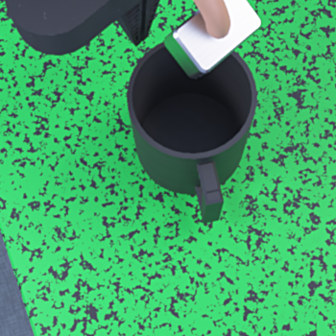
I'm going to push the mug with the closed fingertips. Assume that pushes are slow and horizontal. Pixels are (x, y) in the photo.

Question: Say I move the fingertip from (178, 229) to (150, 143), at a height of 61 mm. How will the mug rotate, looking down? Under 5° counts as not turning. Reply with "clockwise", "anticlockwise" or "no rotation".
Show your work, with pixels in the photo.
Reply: In the photo, it goes mostly up.
The center of mass is at (192, 132). Projected to the push's height, it's at (192, 122).
The push's line passes left of the center of mass.
Pushing up, left of the center of mass, turns it clockwise.
Answer: clockwise
